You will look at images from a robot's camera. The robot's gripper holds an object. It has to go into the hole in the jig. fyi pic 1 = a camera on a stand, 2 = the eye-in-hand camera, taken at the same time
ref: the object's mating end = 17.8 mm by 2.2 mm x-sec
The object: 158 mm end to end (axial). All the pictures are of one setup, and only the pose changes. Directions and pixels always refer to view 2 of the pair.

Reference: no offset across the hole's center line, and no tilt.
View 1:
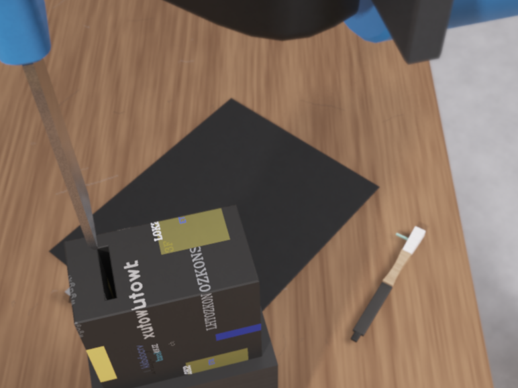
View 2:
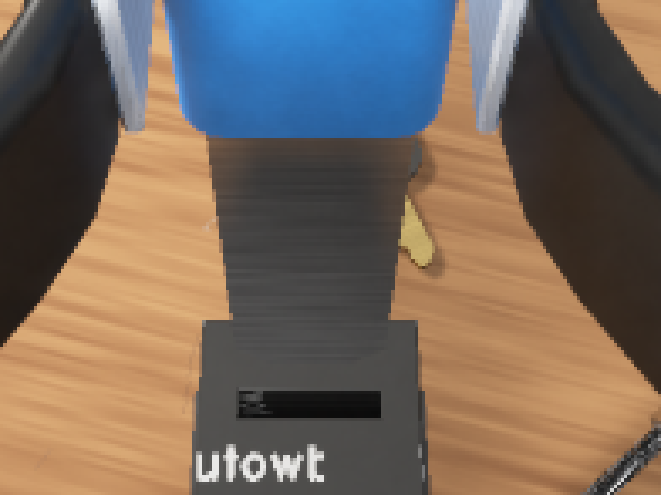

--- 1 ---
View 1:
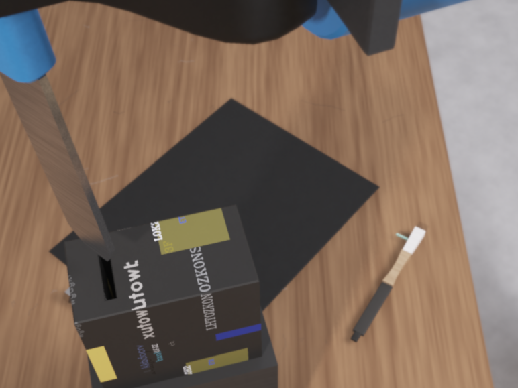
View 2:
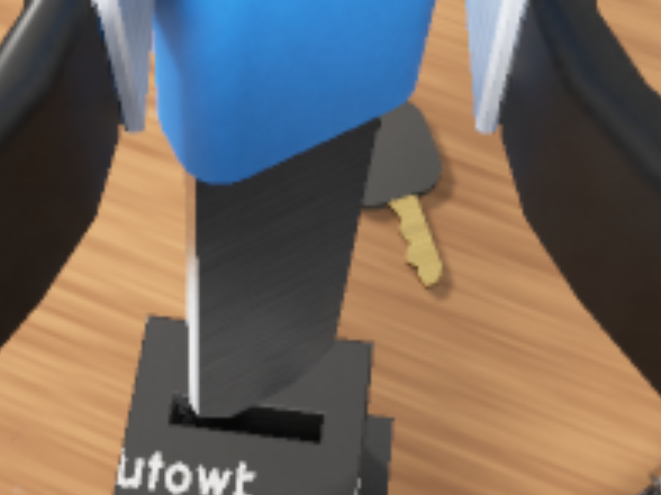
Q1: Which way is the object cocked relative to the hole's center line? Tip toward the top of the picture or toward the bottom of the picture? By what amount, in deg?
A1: 2.5 degrees down
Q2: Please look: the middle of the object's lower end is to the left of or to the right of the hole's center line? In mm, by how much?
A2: 2 mm right
